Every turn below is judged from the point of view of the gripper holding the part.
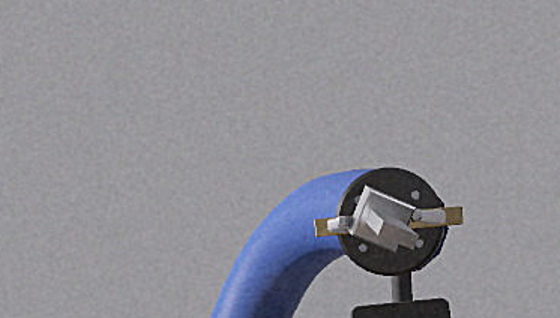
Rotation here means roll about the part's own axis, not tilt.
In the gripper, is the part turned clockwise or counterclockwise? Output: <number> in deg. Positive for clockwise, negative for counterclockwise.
-28.2
